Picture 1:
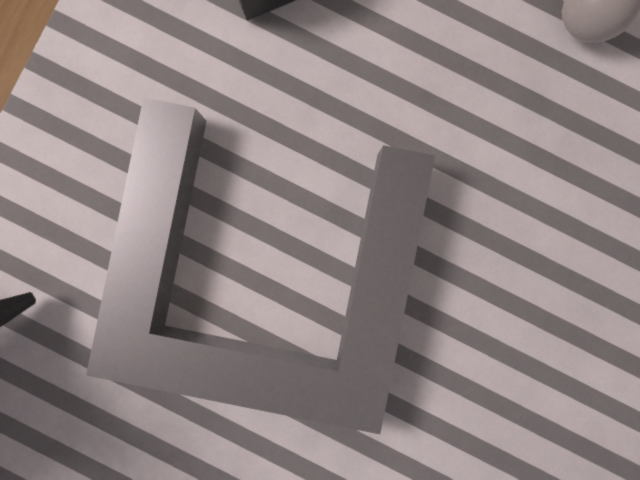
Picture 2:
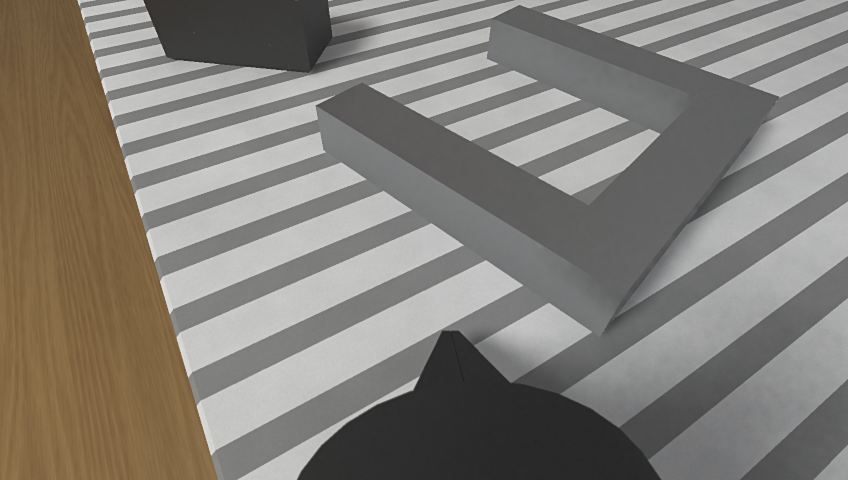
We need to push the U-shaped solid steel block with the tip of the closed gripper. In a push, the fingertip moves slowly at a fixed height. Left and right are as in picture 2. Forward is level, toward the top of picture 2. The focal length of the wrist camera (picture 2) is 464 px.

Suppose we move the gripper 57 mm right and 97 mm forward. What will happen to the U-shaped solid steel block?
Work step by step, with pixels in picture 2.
The push goes from (449, 347) to (563, 164).
In picture 2, it goes mostly up.
The center of mass is at (576, 137).
The push's line passes through the center of mass.
Pushing up, through the center of mass, slides it with almost no turn.
Answer: It slides along with almost no turn.
